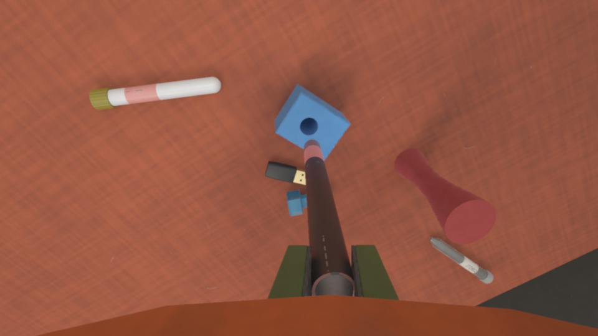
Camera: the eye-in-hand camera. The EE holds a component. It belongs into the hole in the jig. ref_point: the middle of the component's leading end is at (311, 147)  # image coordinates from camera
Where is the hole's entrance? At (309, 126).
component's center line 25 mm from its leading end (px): (313, 158)
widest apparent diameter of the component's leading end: 14 px
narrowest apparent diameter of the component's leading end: 13 px
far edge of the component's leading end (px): (314, 153)
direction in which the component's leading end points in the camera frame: [-0.02, -0.33, 0.94]
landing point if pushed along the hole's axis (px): (306, 132)
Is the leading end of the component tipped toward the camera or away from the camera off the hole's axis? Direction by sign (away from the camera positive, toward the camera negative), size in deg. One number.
7
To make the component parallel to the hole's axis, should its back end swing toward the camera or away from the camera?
away
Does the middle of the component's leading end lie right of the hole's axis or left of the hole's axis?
left
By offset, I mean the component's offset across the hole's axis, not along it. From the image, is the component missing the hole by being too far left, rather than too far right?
Yes
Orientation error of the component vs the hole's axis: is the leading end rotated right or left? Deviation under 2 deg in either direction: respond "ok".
right
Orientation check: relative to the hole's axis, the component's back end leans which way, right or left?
left
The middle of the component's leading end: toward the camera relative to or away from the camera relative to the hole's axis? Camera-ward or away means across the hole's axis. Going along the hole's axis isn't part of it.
away
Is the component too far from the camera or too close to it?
Too far from the camera, by 3.8 mm.
